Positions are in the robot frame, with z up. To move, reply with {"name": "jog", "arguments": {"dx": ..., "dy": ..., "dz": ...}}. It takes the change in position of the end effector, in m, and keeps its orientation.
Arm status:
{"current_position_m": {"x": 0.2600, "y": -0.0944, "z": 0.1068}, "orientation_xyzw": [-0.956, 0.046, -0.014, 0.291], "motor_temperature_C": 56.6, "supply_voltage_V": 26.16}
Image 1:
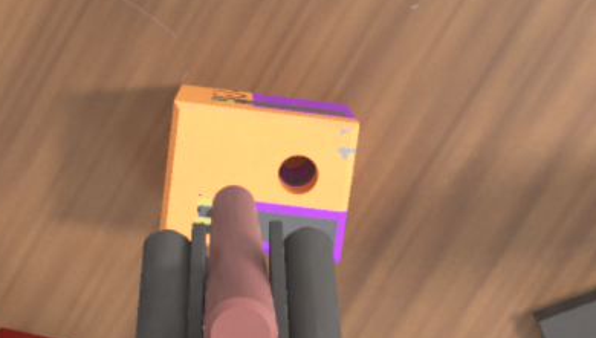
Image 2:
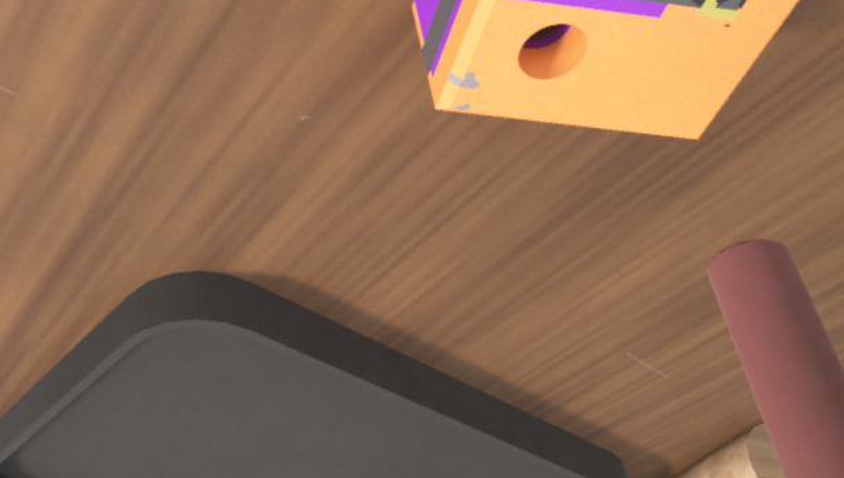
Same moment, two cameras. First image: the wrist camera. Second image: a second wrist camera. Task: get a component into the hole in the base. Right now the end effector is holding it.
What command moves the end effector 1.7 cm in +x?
{"name": "jog", "arguments": {"dx": 0.0170, "dy": 0.0000, "dz": 0.0000}}

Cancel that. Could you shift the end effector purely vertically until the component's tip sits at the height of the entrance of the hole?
{"name": "jog", "arguments": {"dx": 0.0000, "dy": 0.0000, "dz": -0.0336}}
